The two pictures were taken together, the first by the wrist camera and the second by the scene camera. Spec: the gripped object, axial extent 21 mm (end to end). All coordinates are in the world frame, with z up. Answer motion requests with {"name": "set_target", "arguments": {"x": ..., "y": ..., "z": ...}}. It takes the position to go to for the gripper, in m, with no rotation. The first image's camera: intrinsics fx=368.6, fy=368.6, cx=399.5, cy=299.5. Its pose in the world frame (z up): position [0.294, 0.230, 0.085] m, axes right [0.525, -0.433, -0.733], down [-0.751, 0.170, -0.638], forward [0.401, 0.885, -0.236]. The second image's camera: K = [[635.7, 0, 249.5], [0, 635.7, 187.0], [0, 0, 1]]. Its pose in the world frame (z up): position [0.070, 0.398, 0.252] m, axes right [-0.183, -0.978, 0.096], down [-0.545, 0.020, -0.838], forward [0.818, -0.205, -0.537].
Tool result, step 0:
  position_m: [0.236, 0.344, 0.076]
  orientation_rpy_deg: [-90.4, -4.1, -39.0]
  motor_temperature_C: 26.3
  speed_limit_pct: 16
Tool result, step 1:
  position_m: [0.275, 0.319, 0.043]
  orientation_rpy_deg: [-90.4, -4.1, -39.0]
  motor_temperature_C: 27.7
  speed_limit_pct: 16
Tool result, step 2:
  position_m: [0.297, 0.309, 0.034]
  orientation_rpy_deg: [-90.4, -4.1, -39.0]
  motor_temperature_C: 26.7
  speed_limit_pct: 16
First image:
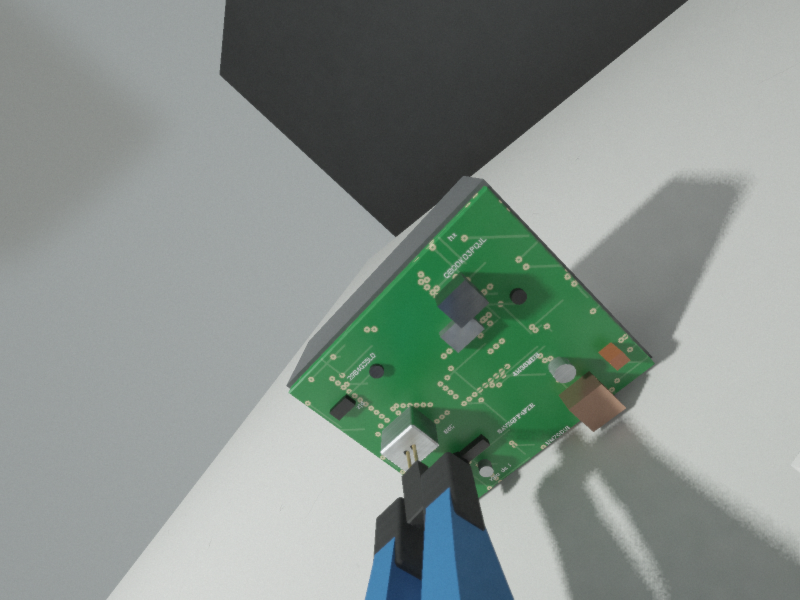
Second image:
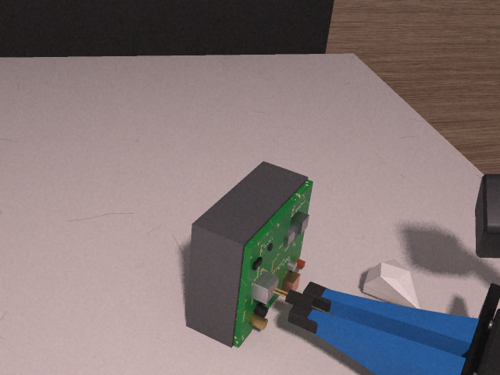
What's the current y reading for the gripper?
0.309

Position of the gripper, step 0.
[0.236, 0.344, 0.076]

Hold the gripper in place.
{"name": "set_target", "arguments": {"x": 0.297, "y": 0.309, "z": 0.034}}
